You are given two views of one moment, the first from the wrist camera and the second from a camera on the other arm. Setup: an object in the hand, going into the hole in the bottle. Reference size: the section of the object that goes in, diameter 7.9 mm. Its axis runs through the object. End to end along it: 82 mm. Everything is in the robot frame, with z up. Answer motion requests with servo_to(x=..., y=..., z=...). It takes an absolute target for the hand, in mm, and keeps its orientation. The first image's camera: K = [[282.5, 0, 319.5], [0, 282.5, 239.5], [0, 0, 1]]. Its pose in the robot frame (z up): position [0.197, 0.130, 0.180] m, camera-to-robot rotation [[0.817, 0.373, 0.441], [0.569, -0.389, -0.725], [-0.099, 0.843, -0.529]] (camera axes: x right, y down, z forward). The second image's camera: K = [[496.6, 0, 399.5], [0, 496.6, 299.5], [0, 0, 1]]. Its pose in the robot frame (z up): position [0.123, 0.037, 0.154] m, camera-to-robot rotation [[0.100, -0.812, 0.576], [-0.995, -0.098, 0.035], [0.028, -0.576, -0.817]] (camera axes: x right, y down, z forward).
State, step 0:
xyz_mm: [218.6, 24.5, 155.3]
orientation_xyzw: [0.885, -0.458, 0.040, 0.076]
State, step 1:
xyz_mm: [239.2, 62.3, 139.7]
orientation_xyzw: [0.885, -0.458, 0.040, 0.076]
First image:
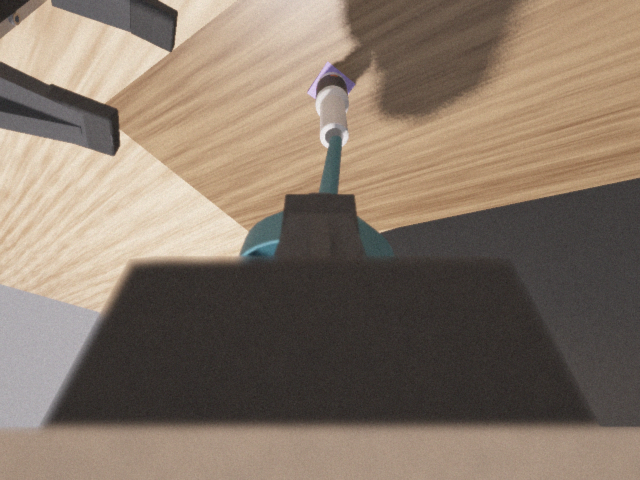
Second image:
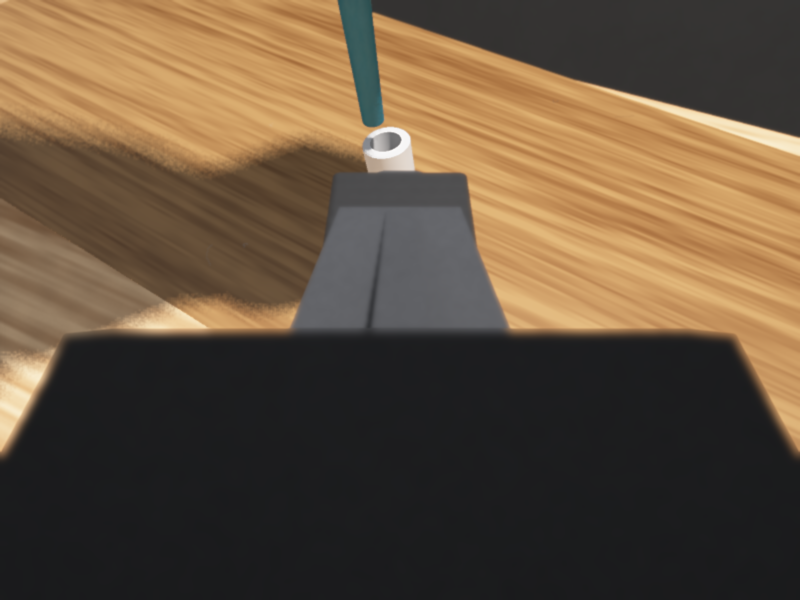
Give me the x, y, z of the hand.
[239.2, 62.3, 139.7]

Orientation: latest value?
[0.885, -0.458, 0.040, 0.076]

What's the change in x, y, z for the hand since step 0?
[20.6, 37.8, -15.6]

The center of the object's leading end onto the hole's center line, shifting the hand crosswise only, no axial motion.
servo_to(x=240.2, y=60.2, z=140.1)
